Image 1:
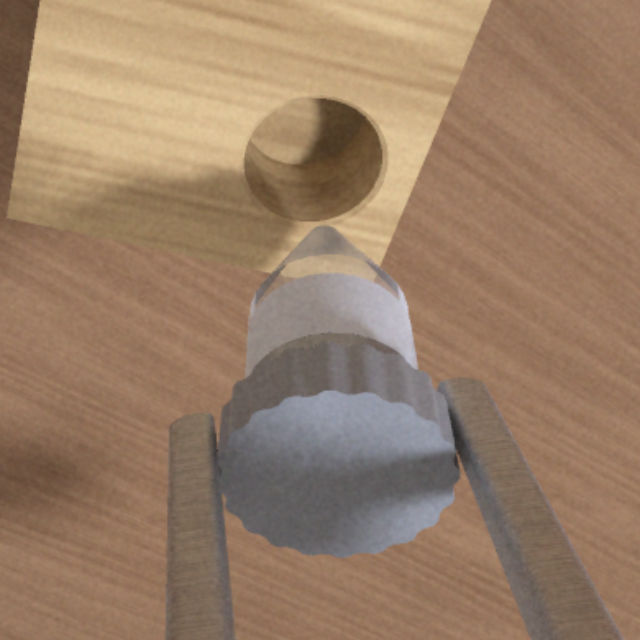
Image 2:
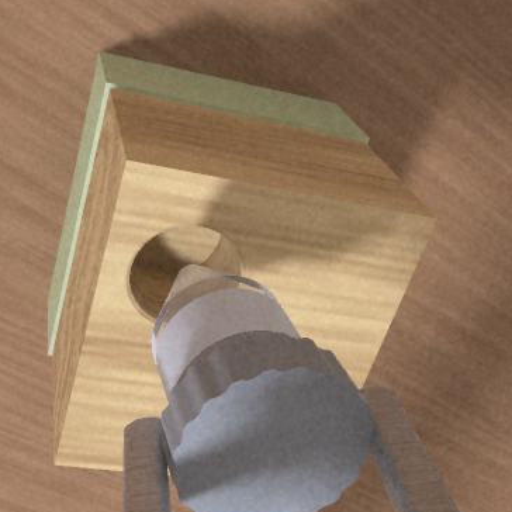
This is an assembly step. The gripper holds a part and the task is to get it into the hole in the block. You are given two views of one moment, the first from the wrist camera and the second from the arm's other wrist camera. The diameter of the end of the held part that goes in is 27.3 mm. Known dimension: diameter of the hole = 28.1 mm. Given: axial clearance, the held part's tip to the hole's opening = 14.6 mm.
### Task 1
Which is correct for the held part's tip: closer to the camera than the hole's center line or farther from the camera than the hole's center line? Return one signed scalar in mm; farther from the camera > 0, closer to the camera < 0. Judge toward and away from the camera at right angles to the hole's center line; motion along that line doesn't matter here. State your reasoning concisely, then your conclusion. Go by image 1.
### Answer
Image 1: tip at (324, 240), hole at (313, 164)
Image 2: tip at (191, 277), hole at (186, 278)
Let g be the gap along the axis, d the offset away from image 1's camera, and s the offset to the right in image 1
s ≈ -0.7 mm
In image 1 it looks 14.6 mm out along the axis: 0.47 g + 0.88 d = 14.6
In image 2 it looks 0.2 mm out along the axis: 0.52 g - 0.85 d - 0.04 s = 0.2
Solving: g = 14.7 mm, d = 8.8 mm
Final answer: 8.8

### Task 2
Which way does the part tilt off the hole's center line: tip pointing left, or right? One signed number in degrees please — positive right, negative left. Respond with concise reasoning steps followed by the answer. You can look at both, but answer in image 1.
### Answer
Tip at (324, 240)
50 mm back along its center line: (333, 425)
If it were straight, that would be at (357, 419)
The difference has a component of 24.2 px left
At about 6.72 px/mm, that's 24.2 / 6.72 = 3.6 mm
Its back end leans asin(3.6 / 50) = 4° that way, so its tip points right
Final answer: 4

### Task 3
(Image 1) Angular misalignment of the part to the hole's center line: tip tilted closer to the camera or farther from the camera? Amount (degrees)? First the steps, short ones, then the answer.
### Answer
Tip at (324, 240)
50 mm back along its center line: (333, 425)
If it were straight, that would be at (357, 419)
The difference has a component of 2.7 px farther from the camera
At about 4.91 px/mm, that's 2.7 / 4.91 = 0.5 mm
Its back end leans asin(0.5 / 50) = 1° that way, so its tip points closer to the camera
Final answer: Closer, 1 degree
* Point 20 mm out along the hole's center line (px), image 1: (323, 215)
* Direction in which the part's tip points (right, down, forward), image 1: [0.05, -0.57, 0.82]
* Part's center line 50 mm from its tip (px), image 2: (255, 414)
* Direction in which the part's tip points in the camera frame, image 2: [-0.21, -0.48, 0.85]
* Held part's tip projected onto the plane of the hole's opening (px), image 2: (181, 247)
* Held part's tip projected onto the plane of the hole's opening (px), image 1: (316, 202)
